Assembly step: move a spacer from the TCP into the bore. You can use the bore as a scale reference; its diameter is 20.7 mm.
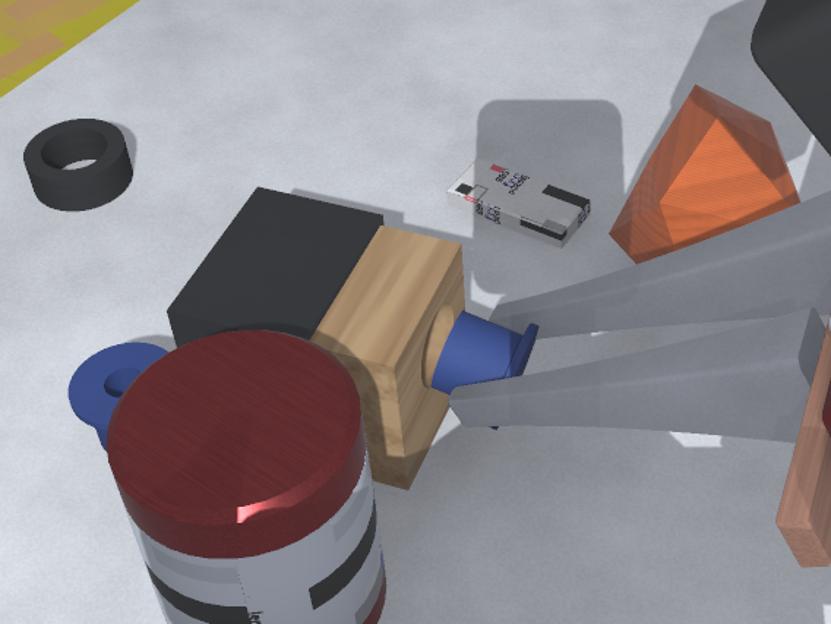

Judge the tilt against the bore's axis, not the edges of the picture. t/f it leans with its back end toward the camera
false
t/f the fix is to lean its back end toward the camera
true
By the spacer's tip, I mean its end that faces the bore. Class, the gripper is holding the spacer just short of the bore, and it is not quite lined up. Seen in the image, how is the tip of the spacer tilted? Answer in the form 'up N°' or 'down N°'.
up 8°
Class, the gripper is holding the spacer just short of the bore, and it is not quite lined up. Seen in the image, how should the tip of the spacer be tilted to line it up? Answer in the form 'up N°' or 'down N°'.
down 8°
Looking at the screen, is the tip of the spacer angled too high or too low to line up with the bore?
Too high
